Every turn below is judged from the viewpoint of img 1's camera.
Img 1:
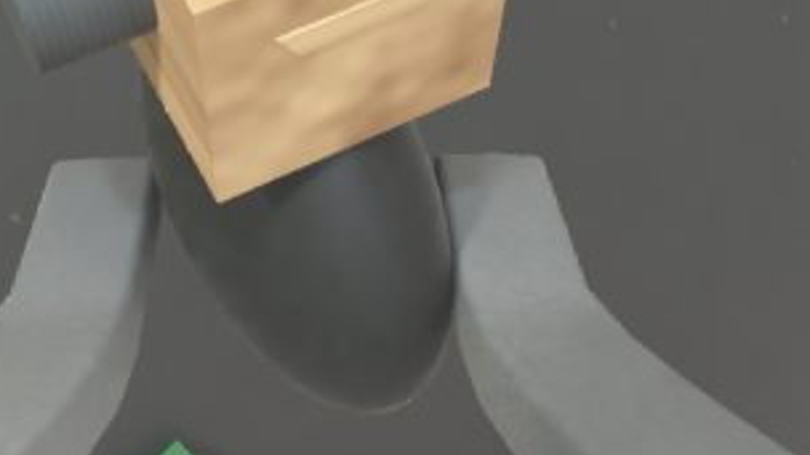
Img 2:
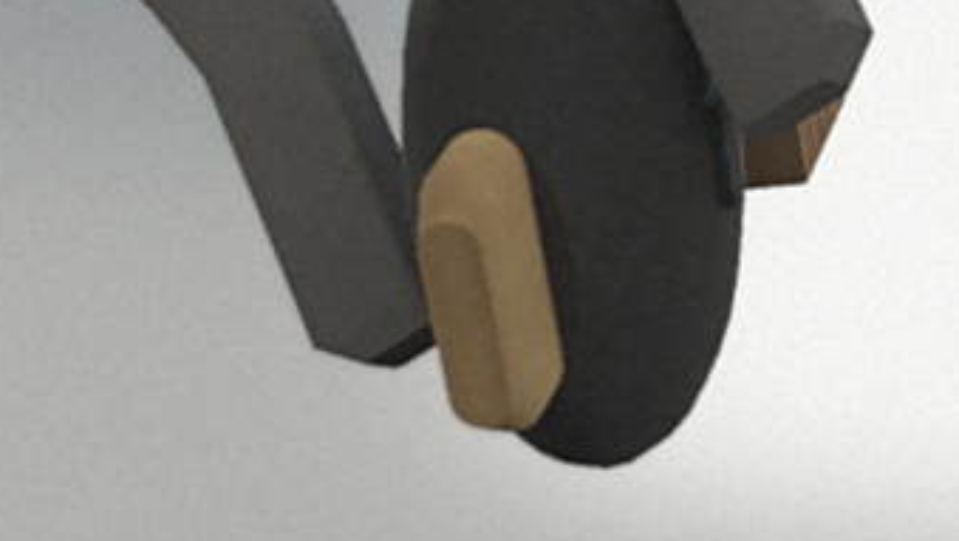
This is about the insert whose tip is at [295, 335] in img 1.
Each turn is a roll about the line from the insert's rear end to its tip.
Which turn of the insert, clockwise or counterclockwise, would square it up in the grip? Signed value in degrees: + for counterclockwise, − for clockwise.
-26
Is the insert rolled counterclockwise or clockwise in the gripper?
Counterclockwise
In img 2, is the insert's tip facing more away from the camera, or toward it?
Toward
